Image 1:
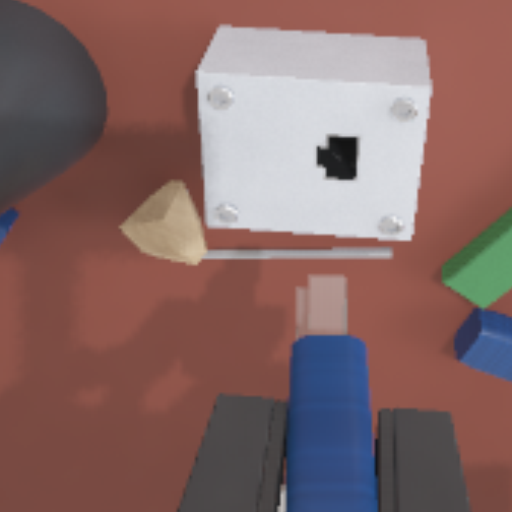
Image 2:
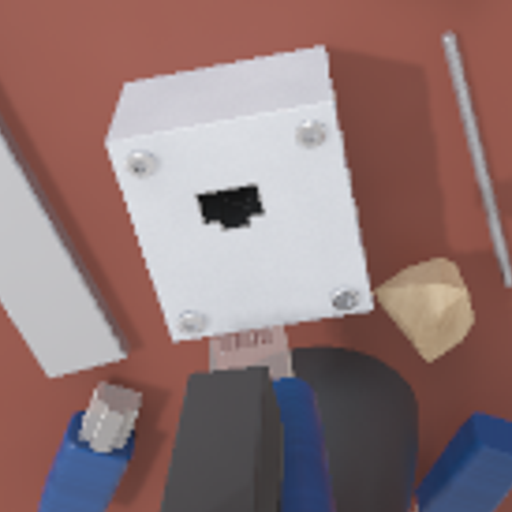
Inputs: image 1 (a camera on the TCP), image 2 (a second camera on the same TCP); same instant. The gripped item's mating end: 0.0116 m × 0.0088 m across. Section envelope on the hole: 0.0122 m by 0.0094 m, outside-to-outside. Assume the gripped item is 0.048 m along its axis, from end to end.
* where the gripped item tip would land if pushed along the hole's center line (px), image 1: (337, 173)
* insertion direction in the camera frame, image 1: [0.06, -0.50, 0.86]
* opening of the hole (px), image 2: (230, 204)
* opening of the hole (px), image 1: (341, 158)

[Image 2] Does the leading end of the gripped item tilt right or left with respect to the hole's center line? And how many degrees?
left, 2.6°
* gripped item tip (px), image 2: (250, 347)
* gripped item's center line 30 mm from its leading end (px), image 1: (328, 453)

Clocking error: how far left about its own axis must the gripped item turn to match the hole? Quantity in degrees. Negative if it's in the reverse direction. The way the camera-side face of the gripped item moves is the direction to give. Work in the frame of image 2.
0.0
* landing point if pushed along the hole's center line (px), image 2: (253, 203)

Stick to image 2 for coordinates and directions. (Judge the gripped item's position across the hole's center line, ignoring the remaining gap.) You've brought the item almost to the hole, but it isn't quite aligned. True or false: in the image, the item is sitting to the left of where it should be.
False

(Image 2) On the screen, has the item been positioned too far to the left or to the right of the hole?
It has been positioned too far to the right.
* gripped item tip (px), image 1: (326, 296)

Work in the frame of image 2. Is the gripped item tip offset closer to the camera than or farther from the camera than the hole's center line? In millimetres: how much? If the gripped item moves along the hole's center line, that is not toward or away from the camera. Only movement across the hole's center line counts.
0 mm

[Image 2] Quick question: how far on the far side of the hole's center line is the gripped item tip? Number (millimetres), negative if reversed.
0
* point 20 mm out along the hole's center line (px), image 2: (226, 269)
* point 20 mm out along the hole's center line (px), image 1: (337, 213)
